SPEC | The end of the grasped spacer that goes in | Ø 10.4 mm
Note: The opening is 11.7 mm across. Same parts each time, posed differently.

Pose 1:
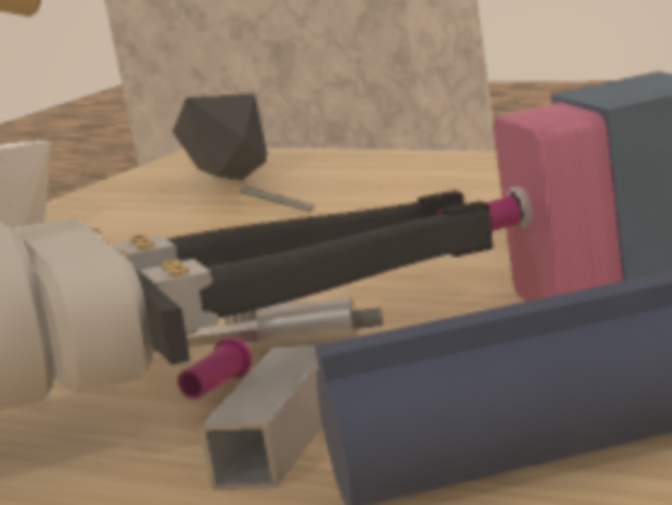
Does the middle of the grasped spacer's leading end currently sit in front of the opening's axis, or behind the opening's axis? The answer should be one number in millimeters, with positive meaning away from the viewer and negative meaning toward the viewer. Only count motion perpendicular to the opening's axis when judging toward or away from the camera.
+1.8
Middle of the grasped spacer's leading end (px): (513, 210)
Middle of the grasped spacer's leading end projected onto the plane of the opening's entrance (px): (514, 209)

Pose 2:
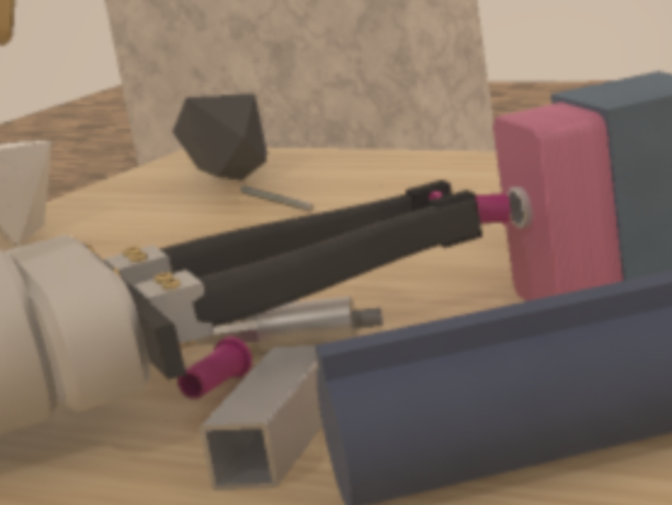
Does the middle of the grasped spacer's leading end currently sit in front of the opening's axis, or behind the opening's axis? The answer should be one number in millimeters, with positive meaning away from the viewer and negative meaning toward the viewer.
+4.7
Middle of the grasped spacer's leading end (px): (505, 207)
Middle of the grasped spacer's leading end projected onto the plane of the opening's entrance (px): (509, 206)

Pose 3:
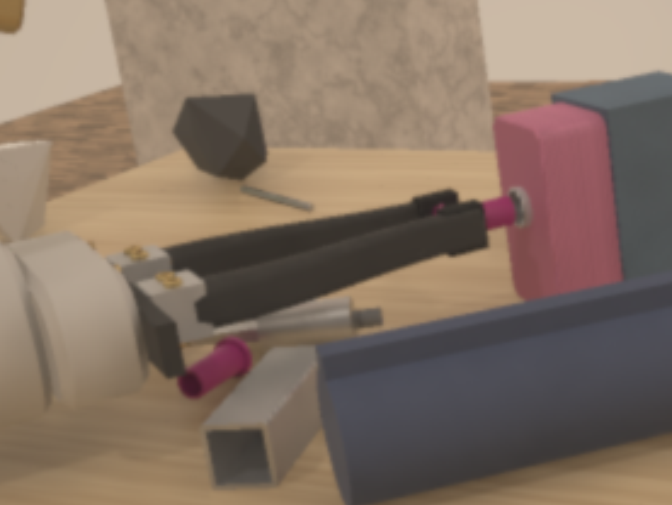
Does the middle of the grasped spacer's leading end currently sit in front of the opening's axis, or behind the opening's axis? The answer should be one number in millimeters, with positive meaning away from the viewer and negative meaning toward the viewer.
0.0
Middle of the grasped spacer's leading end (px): (508, 210)
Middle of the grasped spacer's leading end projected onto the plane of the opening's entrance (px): (515, 208)

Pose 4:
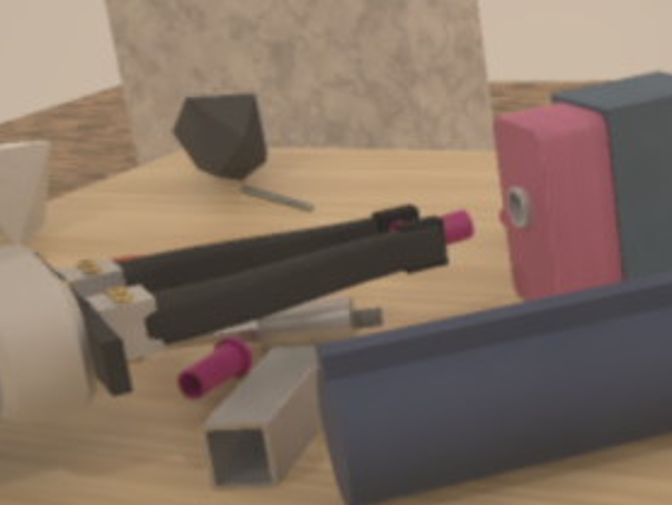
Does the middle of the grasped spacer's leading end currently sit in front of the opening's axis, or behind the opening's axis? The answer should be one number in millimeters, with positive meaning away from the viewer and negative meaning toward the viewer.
+2.5
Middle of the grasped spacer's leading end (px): (465, 224)
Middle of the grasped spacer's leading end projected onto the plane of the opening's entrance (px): (513, 212)

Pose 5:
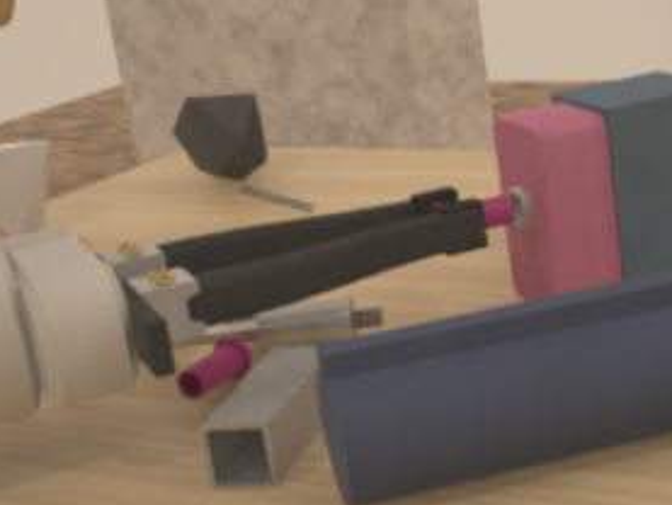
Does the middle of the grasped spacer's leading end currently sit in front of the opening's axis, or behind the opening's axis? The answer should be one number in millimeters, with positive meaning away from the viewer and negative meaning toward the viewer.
-7.4
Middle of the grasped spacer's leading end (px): (508, 208)
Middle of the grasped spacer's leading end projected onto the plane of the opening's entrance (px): (524, 204)
